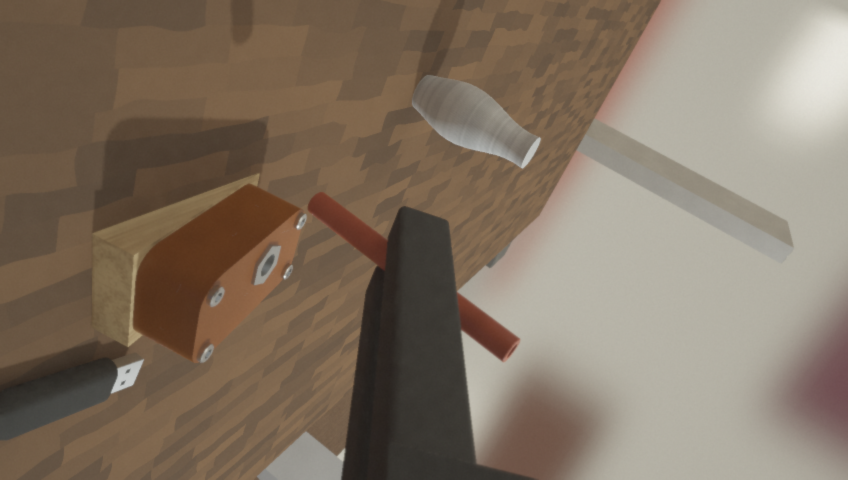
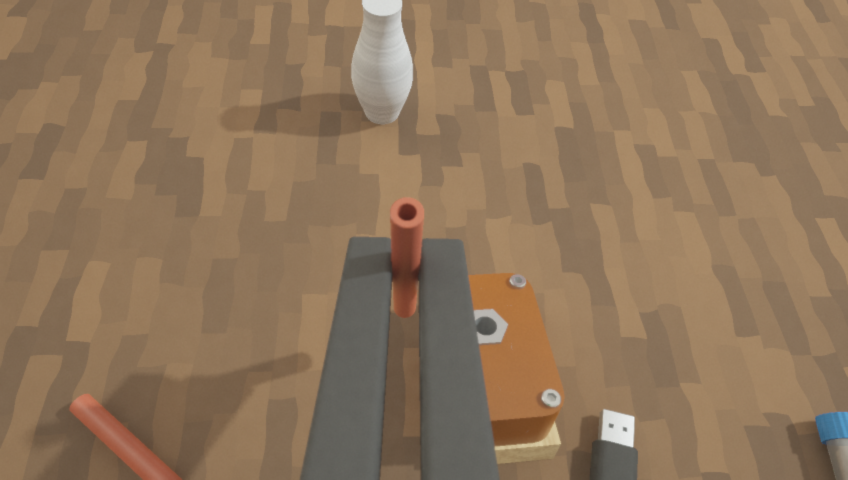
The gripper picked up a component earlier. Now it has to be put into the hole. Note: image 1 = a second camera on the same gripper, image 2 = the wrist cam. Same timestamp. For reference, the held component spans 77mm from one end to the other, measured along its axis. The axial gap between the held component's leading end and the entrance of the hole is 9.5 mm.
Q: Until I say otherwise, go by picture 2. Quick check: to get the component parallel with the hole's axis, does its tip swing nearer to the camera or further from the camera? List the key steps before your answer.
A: If it were straight, the component would be seen about 36° from end-on
It's seen about 16° from end-on
Its tail end leans 36 - 16 = 20° nearer to the camera, so its tip points further from the camera
So: nearer

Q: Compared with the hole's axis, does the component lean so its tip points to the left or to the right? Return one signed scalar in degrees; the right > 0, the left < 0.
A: -2

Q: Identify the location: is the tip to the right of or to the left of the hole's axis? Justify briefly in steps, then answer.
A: Tip at [404, 307], hole at [485, 325]
Gap along the axis ≈ 9.5 mm
Pushed straight in, it lands at [404, 322]
Its miss has a component of 81.2 px to the left
Scale that way ≈ 2.71 px/mm
Offset = 81.2 / 2.71 = 30.0 mm
So: left

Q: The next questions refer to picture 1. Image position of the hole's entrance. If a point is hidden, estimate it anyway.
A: [267, 265]

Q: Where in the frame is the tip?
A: [317, 202]

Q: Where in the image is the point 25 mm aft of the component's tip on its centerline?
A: [373, 245]

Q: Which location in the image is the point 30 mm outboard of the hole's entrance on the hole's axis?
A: [344, 304]

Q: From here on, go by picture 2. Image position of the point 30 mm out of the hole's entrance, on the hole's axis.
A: [496, 274]

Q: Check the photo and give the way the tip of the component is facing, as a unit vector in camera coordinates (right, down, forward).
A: [-0.04, 0.39, 0.92]

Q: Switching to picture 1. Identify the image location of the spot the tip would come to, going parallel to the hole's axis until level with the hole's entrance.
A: [291, 189]

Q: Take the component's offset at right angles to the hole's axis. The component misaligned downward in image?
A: No

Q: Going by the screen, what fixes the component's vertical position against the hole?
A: Bring it lower

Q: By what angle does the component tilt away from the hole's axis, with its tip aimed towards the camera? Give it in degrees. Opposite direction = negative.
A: -17

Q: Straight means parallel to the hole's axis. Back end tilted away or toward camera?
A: toward
